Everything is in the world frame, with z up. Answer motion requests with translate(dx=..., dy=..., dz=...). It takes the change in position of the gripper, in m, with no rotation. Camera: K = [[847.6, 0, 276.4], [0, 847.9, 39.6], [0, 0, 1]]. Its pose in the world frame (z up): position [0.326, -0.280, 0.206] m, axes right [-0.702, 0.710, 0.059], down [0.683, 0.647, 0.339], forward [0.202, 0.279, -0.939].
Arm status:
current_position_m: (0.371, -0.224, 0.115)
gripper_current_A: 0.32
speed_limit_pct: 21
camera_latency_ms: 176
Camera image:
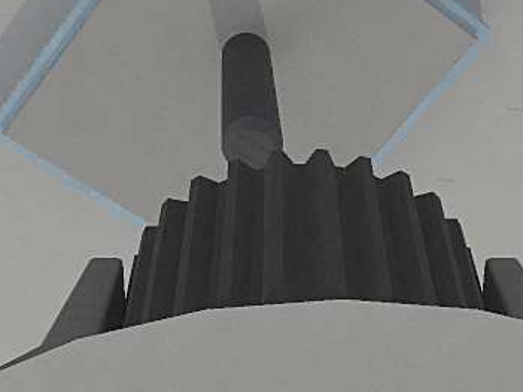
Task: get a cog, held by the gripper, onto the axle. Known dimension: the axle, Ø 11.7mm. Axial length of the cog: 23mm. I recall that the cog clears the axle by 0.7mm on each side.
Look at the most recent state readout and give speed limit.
21%
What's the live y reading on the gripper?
-0.224 m
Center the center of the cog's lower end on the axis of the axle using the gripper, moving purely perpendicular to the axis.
translate(dx=0.005, dy=-0.003, dz=0.000)
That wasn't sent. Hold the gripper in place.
translate(dx=0.000, dy=0.000, dz=0.000)
